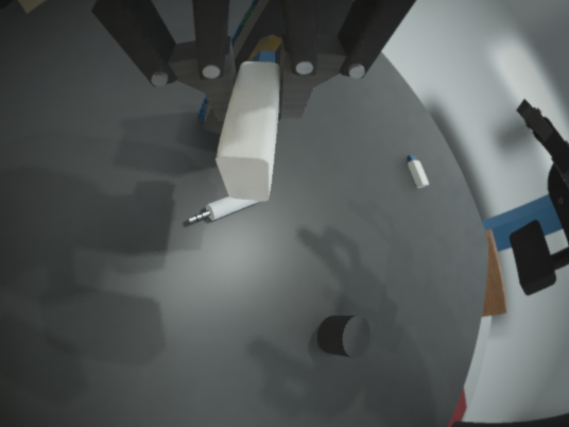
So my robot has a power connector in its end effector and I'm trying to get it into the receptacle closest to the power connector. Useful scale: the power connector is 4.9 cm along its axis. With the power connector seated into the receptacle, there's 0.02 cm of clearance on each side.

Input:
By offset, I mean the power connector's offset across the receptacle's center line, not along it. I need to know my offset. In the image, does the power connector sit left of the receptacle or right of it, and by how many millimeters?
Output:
Right of it, 1.2 mm
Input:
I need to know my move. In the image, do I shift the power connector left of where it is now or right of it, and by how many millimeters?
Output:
Left of it, 1.2 mm
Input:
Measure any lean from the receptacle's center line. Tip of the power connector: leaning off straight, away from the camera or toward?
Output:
Toward
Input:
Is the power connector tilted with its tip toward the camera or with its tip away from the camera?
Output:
It's tilted 3° with its tip toward the camera.
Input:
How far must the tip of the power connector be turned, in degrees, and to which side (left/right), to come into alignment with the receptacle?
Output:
6 degrees, left
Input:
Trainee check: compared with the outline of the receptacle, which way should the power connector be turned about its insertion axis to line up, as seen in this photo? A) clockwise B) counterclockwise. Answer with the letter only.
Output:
A
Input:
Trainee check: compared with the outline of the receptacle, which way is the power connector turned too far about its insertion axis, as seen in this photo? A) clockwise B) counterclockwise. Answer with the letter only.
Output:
B
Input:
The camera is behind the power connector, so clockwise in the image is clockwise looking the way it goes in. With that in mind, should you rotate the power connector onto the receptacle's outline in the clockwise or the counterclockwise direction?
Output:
Rotate it in the clockwise direction.
